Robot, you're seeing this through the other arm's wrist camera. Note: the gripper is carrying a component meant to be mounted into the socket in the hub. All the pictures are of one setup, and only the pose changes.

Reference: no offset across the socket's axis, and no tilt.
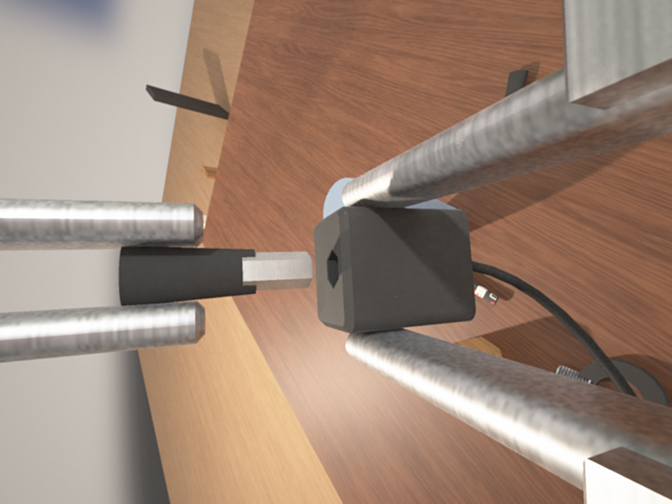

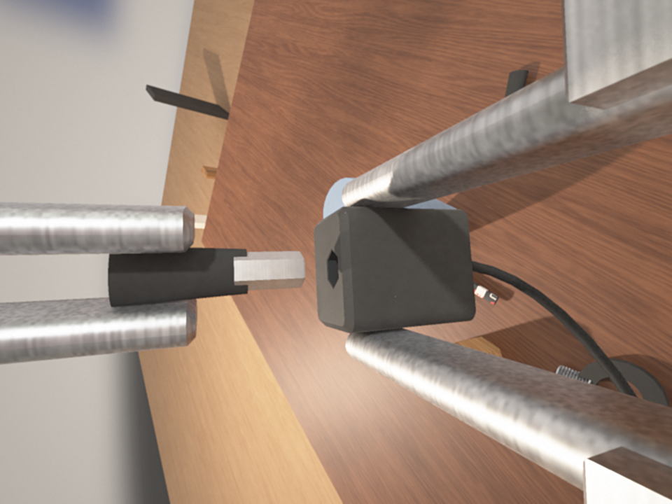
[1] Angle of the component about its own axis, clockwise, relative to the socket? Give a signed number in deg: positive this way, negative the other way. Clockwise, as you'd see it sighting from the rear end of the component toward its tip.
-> 0

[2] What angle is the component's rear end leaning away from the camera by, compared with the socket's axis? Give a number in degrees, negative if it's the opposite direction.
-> 0

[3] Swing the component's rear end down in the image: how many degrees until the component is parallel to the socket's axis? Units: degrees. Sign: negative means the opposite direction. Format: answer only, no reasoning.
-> 0

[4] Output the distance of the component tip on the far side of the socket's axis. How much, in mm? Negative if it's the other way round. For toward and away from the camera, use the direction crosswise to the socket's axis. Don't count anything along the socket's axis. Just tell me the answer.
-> -0.1

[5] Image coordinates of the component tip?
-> [301, 269]

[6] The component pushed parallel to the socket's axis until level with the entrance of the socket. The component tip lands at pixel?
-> [332, 268]

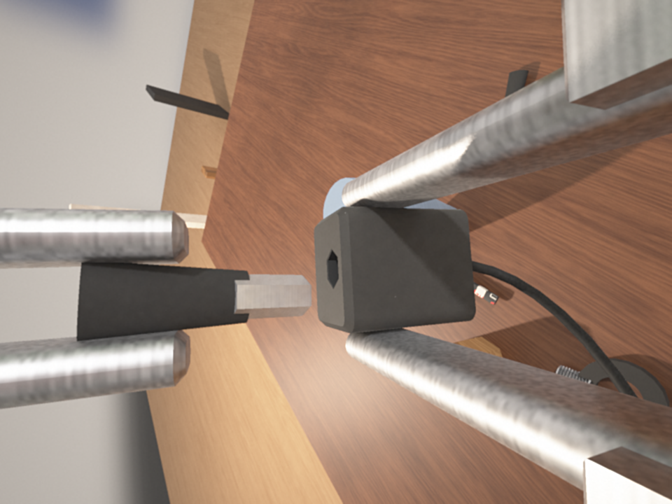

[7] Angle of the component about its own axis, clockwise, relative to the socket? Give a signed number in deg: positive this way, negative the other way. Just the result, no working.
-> 0

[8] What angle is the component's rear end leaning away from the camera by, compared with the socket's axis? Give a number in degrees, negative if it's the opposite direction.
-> -14

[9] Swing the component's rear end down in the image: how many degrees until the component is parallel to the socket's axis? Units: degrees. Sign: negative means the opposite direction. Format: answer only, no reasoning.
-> +3

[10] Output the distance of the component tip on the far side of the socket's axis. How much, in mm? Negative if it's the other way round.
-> -8.1

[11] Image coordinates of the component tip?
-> [303, 295]

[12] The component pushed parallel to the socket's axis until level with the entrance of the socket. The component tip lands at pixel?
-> [344, 292]

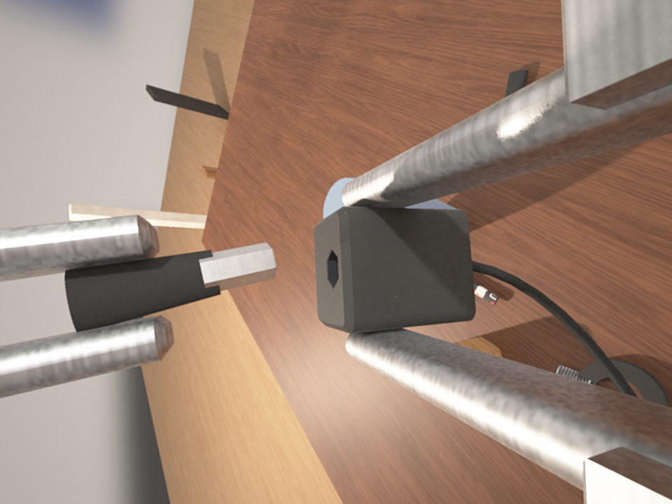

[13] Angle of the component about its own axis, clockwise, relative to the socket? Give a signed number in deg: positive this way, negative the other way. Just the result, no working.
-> -3

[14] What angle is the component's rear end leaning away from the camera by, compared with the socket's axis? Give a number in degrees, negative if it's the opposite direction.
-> -4

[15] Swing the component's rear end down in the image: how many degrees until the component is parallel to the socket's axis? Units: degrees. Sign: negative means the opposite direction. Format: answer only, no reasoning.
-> -10

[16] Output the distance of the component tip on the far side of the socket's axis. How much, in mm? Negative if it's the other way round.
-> +0.9

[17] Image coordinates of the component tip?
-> [271, 260]

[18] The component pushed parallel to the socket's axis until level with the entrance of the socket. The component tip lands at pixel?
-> [330, 258]

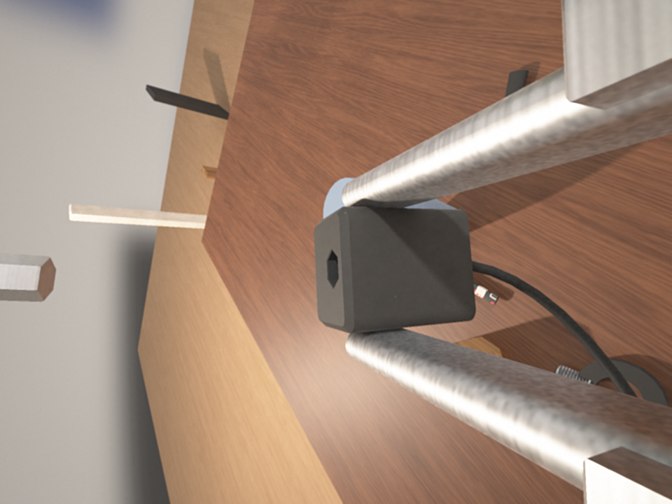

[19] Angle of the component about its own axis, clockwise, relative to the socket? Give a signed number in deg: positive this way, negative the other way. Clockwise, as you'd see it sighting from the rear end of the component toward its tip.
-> 0

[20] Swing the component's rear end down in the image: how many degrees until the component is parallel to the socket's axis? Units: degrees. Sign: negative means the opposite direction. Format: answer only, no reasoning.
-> +6

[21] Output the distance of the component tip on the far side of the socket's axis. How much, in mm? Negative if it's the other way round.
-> 0.0

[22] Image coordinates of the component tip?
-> [47, 279]

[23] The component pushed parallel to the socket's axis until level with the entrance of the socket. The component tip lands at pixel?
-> [332, 268]

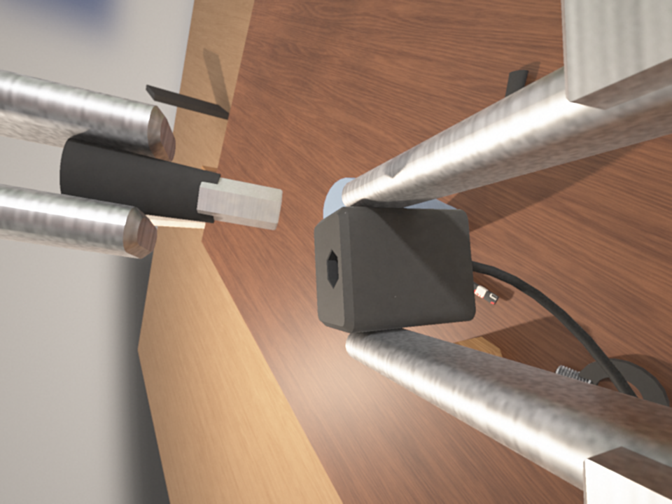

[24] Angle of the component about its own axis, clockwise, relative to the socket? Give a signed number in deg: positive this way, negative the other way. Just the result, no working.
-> +21

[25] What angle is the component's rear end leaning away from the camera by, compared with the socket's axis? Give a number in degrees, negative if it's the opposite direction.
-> +6

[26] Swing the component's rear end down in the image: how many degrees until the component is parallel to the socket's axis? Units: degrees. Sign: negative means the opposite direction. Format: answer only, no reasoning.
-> +10

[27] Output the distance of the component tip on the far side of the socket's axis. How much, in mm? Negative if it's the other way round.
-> -7.8

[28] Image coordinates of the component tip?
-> [279, 210]

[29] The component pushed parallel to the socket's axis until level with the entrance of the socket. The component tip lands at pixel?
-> [342, 211]

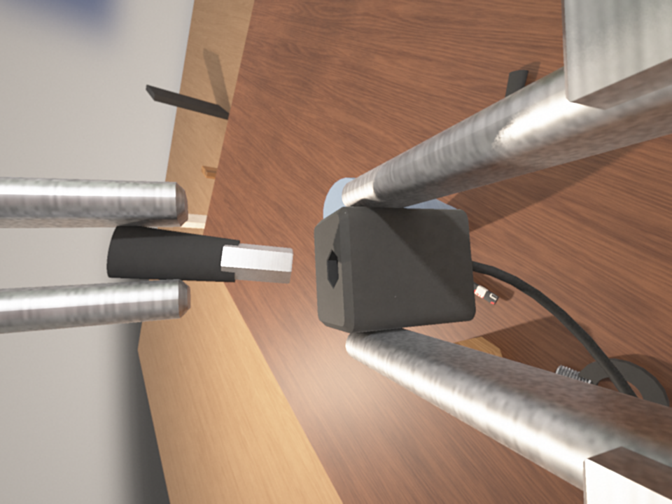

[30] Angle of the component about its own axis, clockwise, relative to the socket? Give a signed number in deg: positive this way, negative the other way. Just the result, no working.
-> -8

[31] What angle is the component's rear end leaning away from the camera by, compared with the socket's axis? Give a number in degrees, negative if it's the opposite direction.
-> +10

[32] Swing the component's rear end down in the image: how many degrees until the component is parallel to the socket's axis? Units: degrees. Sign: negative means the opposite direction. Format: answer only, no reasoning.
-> +7

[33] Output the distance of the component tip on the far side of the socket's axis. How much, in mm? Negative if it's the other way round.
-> +1.5

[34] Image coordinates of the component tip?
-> [291, 266]

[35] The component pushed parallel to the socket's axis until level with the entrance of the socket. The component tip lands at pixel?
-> [330, 264]

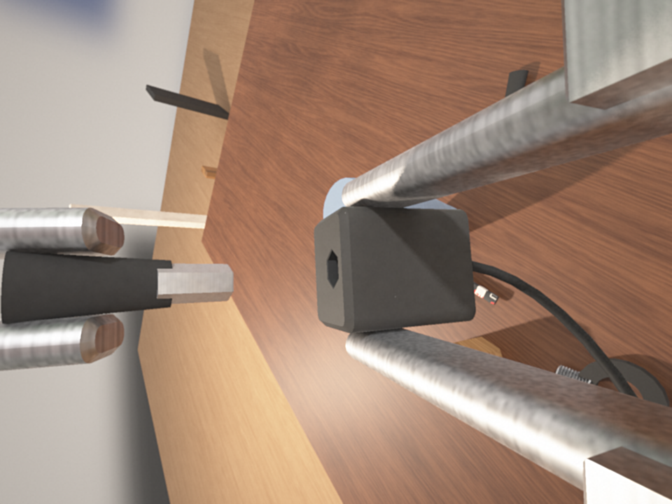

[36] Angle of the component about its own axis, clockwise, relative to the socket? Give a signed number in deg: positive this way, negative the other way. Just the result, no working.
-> 0

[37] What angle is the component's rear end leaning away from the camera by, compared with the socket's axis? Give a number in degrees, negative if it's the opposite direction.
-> -15

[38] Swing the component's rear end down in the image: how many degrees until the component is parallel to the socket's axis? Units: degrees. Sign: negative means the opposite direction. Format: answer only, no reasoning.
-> +2

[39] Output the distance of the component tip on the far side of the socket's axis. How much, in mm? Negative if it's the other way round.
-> +5.3

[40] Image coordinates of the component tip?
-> [228, 282]

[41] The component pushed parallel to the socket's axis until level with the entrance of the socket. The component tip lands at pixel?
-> [326, 278]
